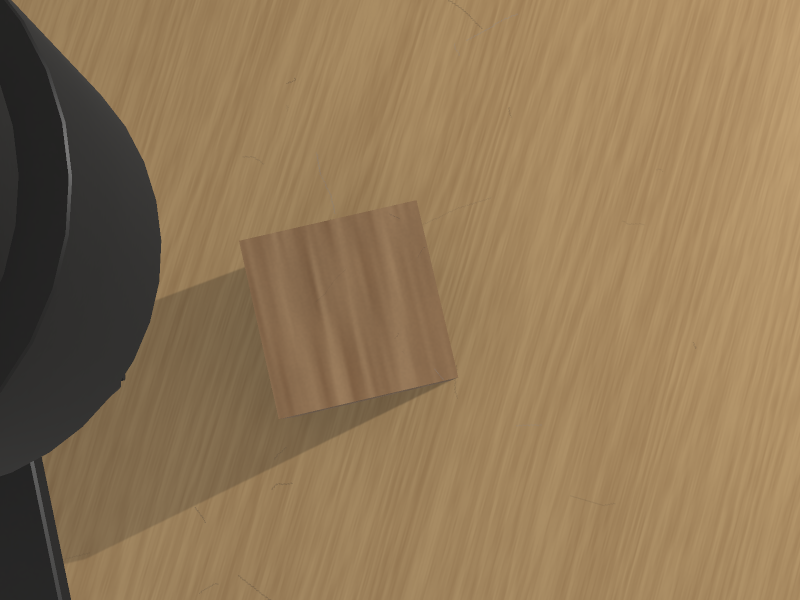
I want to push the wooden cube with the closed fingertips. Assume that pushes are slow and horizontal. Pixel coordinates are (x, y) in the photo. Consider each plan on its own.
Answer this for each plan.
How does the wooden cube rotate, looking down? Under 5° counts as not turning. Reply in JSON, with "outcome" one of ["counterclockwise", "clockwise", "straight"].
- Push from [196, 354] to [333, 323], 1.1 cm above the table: {"outcome": "straight"}
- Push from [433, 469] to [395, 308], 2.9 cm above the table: {"outcome": "counterclockwise"}
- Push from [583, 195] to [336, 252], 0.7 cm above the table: {"outcome": "counterclockwise"}
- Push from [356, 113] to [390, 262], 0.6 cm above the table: {"outcome": "clockwise"}
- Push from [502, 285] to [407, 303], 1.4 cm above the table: {"outcome": "straight"}
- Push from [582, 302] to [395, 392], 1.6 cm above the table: {"outcome": "clockwise"}
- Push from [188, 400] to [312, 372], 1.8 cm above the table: {"outcome": "counterclockwise"}
